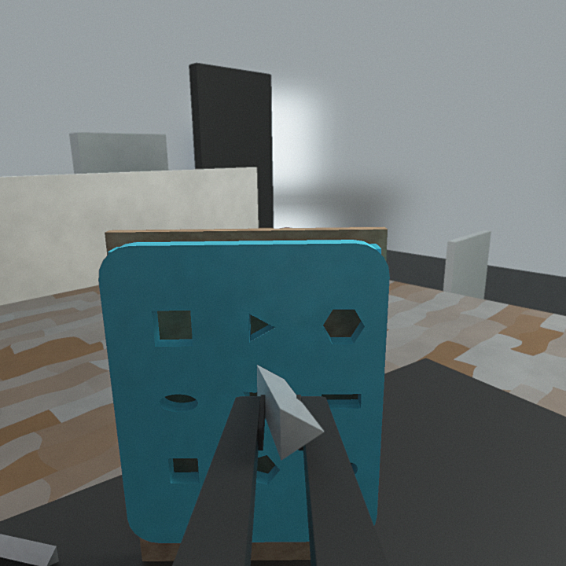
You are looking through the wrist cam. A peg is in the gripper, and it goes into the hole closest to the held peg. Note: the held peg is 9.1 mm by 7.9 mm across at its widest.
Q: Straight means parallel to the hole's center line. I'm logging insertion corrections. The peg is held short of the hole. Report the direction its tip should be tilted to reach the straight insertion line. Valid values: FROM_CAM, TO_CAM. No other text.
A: TO_CAM
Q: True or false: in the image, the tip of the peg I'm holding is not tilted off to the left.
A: False
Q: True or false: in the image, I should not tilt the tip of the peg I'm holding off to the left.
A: True
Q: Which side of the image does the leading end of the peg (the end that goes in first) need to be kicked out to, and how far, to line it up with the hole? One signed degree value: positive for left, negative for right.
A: -6°
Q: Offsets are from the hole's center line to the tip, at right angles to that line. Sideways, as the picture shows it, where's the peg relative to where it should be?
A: Too far right
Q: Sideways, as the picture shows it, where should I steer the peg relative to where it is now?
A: Further left
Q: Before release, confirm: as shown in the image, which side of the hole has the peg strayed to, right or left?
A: Right
